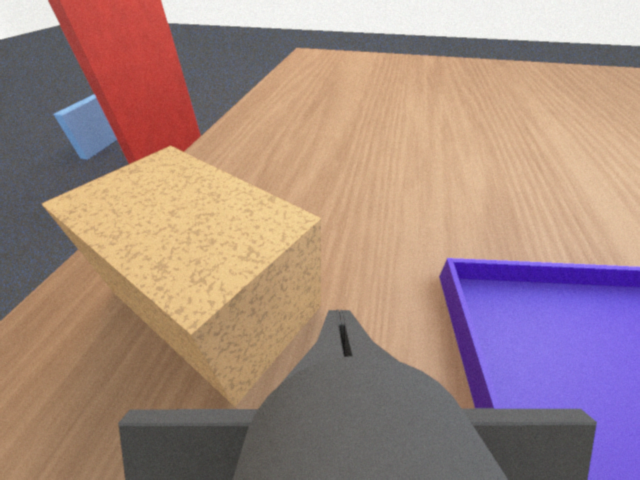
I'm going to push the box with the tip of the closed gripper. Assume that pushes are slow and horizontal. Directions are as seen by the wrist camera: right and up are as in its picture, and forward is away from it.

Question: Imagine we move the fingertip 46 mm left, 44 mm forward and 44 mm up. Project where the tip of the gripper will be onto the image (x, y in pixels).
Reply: (264, 240)

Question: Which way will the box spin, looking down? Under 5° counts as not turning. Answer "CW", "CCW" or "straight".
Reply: CCW

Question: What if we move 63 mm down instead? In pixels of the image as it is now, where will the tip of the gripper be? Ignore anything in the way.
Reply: (338, 447)

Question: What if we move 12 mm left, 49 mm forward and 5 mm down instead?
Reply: (316, 312)

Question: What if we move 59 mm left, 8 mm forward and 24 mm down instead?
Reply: (229, 365)

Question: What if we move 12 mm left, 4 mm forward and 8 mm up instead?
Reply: (315, 309)

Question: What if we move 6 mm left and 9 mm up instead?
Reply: (327, 308)

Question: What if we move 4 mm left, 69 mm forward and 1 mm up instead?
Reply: (327, 298)

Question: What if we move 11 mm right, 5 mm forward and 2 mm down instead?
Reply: (358, 327)

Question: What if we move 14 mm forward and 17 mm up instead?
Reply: (337, 287)
